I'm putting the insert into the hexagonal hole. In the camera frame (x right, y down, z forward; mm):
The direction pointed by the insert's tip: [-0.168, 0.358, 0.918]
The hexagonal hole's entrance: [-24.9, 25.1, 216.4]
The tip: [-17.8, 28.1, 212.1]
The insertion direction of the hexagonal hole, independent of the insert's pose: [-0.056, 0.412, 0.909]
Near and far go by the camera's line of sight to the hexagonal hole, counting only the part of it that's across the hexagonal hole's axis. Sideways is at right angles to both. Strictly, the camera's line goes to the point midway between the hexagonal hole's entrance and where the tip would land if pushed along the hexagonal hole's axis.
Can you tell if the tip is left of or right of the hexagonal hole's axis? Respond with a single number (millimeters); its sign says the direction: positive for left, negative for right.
-6

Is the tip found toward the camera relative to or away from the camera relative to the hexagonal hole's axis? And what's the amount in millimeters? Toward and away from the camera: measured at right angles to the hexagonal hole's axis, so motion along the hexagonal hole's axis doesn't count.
6 mm toward

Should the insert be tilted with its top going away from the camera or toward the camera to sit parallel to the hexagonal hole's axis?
Away

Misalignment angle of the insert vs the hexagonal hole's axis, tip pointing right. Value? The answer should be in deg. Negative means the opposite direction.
-6
